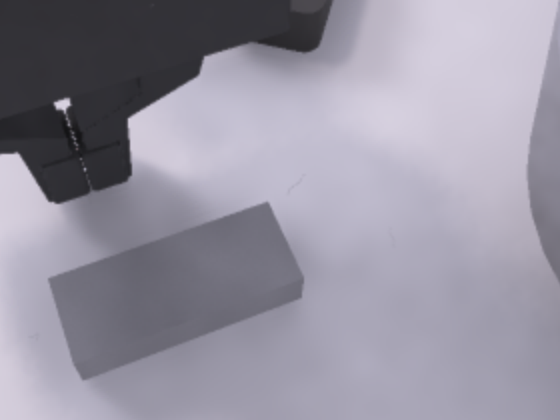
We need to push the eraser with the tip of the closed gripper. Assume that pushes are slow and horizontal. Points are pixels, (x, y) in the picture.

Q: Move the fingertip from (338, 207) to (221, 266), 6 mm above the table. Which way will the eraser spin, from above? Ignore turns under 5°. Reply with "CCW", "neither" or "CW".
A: neither
